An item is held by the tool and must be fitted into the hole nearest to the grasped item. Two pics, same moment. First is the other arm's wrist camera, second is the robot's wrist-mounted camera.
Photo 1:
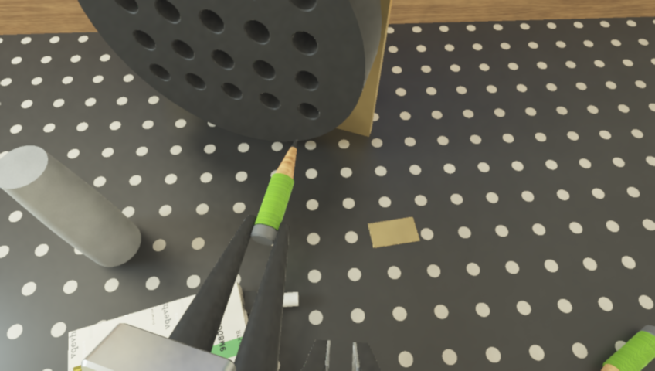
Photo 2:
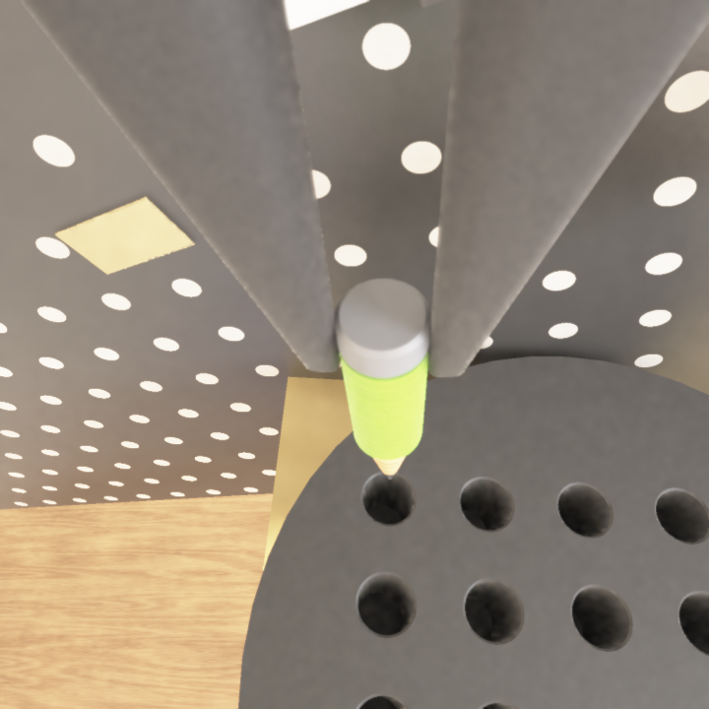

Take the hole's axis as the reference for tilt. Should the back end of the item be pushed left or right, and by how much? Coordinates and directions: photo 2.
Right, 5°
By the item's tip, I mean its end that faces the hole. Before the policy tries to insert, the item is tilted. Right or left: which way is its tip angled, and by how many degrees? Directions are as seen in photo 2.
Right, 5 degrees
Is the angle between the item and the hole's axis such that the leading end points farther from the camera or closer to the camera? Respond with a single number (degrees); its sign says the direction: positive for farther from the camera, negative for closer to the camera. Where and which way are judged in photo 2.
1
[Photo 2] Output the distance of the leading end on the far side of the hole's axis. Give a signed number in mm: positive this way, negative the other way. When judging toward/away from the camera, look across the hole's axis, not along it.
-3.6
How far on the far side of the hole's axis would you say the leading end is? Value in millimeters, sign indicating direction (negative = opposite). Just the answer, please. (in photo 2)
-3.6
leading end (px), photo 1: (296, 139)
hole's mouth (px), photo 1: (308, 111)
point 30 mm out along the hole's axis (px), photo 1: (295, 138)
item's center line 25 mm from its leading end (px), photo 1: (287, 165)
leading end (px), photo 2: (389, 476)
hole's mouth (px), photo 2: (388, 497)
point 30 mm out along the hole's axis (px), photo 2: (395, 469)
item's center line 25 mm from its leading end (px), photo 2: (388, 446)
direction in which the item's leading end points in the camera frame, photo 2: [0.07, 0.51, 0.86]
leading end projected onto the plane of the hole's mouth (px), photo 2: (383, 506)
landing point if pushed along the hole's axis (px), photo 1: (310, 109)
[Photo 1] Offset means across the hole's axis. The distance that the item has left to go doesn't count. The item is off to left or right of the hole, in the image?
Right
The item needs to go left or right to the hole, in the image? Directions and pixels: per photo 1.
Left
